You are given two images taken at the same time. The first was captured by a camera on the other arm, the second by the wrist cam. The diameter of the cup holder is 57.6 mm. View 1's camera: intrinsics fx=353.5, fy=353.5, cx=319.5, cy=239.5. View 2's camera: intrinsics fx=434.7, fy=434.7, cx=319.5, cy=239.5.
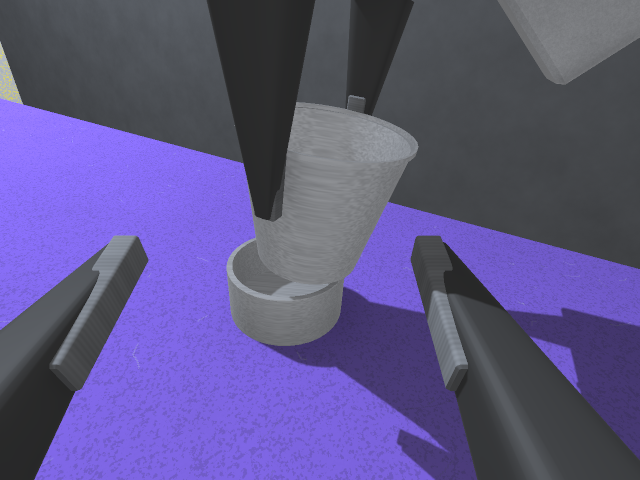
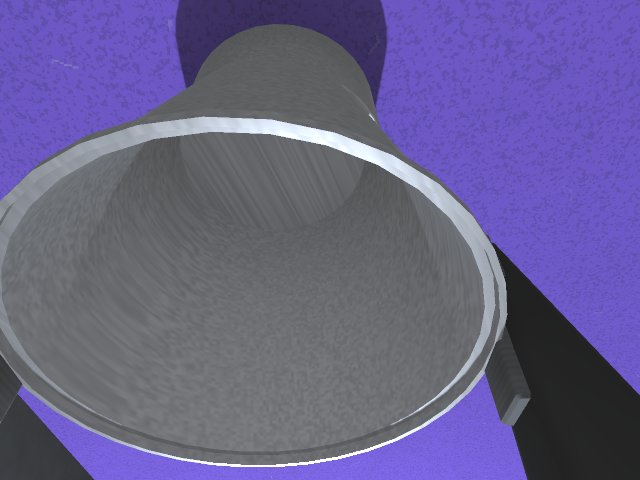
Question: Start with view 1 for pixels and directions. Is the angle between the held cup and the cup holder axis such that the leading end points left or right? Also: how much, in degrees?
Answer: Left, 5°

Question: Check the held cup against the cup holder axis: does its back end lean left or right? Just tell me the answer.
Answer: Right

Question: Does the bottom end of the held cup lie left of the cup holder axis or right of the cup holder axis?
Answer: Right

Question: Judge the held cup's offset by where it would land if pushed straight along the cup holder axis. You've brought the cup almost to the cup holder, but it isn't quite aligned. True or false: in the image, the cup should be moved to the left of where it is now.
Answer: True

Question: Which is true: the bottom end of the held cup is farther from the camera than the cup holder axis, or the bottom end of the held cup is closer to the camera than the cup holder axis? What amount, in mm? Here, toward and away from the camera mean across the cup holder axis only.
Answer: Closer, 5 mm

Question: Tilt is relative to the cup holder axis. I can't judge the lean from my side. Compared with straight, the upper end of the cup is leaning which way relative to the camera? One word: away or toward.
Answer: toward

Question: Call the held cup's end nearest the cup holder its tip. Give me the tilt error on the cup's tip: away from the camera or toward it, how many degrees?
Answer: Away from the camera, 3°
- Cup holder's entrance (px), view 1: (286, 261)
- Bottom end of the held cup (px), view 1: (307, 251)
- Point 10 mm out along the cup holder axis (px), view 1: (287, 246)
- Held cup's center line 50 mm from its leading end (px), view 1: (322, 159)
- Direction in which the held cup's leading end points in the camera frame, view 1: [-0.15, 0.82, 0.55]
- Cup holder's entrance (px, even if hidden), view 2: (281, 169)
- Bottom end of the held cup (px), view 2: (274, 154)
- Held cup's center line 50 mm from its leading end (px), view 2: (260, 287)
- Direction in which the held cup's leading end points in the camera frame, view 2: [-0.03, -0.63, 0.78]
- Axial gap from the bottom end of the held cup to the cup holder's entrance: 10 mm
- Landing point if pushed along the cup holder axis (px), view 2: (275, 135)
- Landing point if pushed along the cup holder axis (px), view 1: (307, 267)
